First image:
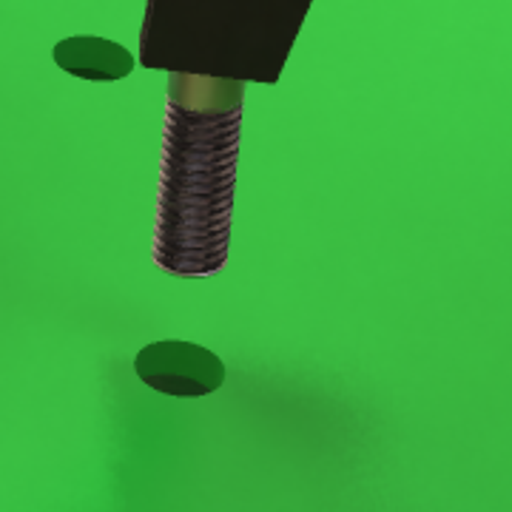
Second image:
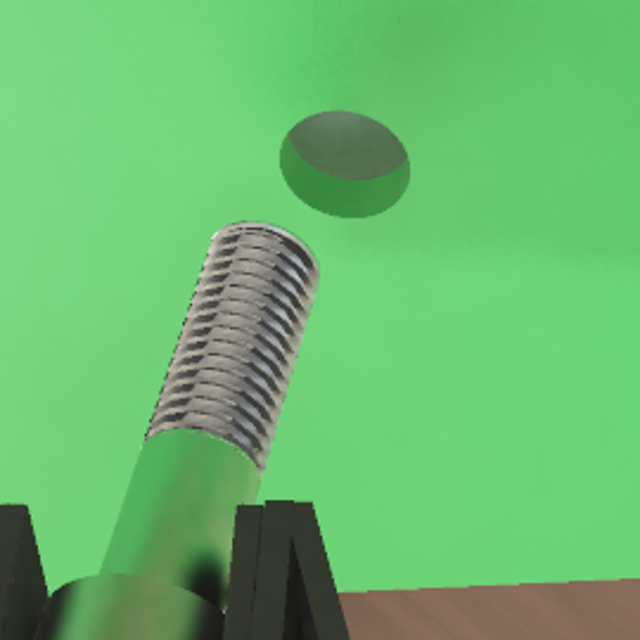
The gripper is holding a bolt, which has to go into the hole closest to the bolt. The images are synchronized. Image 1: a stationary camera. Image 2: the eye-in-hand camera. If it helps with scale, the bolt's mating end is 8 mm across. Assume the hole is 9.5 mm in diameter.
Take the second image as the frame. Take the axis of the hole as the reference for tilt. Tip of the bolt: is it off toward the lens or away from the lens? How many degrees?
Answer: Toward the lens, 5°
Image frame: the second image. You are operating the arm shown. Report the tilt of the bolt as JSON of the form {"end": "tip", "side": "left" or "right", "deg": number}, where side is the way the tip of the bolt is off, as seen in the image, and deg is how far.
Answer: {"end": "tip", "side": "right", "deg": 6}
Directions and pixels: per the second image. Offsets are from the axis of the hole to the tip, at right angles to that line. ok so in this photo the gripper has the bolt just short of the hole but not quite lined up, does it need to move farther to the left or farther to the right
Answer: farther to the right
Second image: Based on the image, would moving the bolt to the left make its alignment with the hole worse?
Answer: Yes
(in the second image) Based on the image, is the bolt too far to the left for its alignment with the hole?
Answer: Yes
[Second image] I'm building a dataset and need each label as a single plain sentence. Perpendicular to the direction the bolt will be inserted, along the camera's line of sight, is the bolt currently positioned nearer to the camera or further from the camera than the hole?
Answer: It is positioned further from the camera.
